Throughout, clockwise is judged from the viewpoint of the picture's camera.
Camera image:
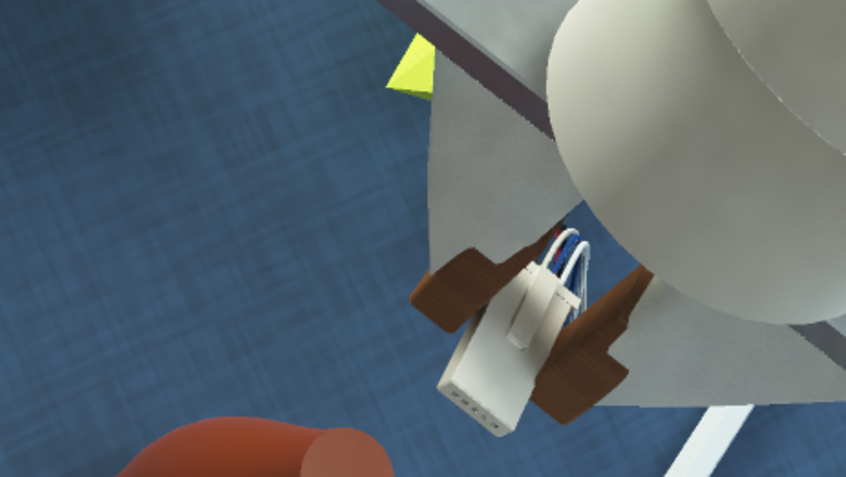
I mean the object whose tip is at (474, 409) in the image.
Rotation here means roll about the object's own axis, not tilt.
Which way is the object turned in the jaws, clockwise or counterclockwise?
Clockwise

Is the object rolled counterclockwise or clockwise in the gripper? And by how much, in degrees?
8° clockwise
